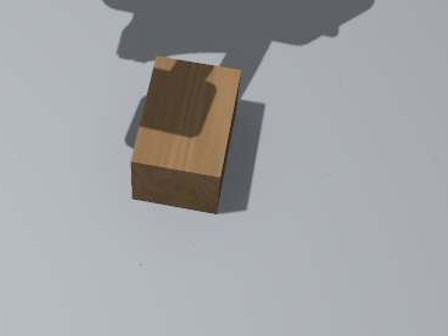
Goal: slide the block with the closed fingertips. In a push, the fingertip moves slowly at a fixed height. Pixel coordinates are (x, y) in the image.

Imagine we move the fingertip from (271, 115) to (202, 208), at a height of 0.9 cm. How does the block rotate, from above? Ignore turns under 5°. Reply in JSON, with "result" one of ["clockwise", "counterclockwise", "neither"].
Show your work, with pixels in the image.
In the image, it goes mostly down.
The center of mass is at (186, 135). Projected to the push's height, it's at (185, 145).
The push's line passes right of the center of mass.
Pushing down, right of the center of mass, turns it clockwise.
Answer: {"result": "clockwise"}
